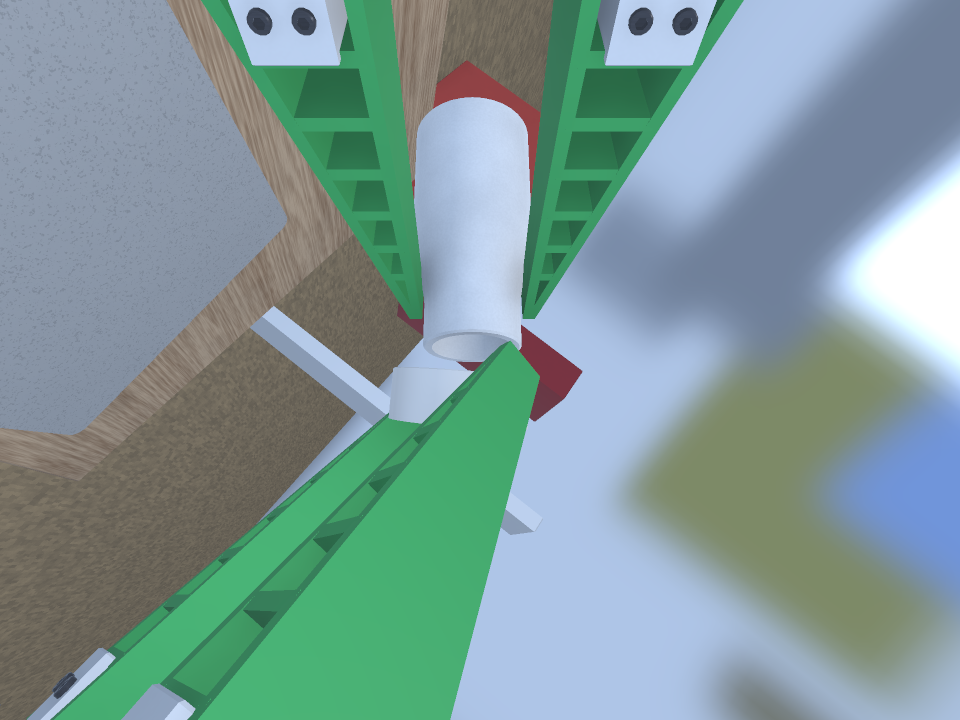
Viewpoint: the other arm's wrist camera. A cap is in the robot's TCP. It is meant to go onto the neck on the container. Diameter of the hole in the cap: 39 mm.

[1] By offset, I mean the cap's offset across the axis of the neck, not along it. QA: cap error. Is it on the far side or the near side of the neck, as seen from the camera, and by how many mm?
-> Near side, 24.4 mm

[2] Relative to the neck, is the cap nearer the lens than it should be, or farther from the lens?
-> Nearer

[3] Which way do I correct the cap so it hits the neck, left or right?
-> right

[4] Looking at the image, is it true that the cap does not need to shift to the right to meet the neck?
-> No

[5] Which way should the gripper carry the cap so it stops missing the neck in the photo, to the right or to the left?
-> It should carry it to the right.

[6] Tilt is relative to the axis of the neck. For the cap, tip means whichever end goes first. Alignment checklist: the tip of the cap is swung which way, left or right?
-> right

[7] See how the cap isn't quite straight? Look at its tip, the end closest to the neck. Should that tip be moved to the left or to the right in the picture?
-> Left

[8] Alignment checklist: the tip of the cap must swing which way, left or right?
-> left

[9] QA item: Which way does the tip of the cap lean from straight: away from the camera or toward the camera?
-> The tip leans 13° toward the camera.

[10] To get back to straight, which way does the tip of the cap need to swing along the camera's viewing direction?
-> Away from the camera
